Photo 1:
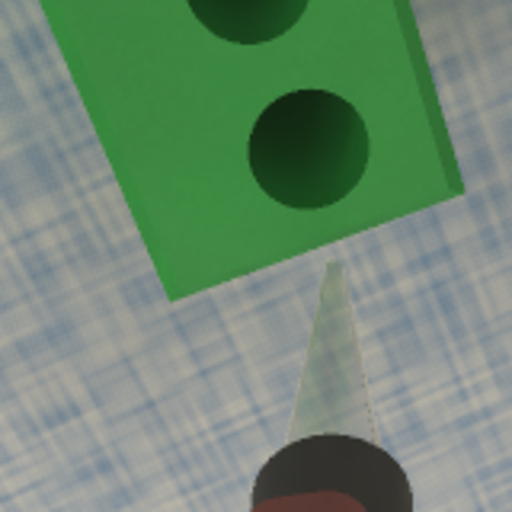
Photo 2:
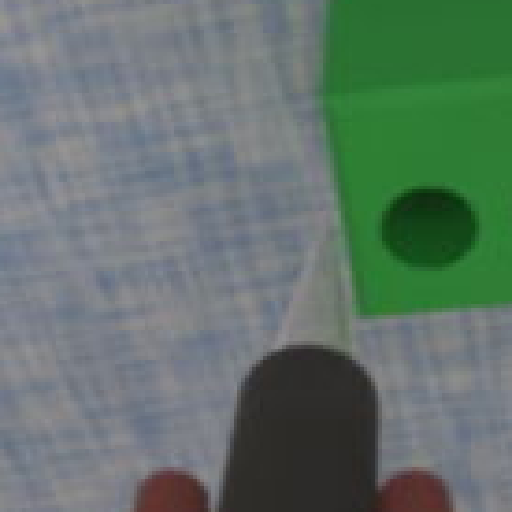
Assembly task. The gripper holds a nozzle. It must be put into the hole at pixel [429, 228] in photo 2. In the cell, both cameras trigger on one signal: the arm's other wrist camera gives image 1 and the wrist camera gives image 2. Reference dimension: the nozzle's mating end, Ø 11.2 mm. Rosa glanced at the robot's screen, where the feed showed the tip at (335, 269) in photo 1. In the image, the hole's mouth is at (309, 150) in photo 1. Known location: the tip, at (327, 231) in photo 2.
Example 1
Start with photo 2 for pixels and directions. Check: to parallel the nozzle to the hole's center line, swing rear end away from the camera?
yes
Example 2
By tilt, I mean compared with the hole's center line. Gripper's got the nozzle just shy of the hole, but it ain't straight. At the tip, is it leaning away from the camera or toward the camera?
Away
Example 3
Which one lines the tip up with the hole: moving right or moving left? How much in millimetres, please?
right, 14.2 mm
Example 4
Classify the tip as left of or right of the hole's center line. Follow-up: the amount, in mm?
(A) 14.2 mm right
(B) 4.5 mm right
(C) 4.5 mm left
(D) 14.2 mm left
D
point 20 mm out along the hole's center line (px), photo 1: (335, 222)
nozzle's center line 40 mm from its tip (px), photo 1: (332, 454)
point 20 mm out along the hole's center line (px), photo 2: (433, 311)
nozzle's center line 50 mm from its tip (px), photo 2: (308, 413)
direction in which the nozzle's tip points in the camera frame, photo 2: [0.06, -0.54, 0.84]
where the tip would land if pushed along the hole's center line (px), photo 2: (327, 228)
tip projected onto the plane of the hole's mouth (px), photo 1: (334, 266)
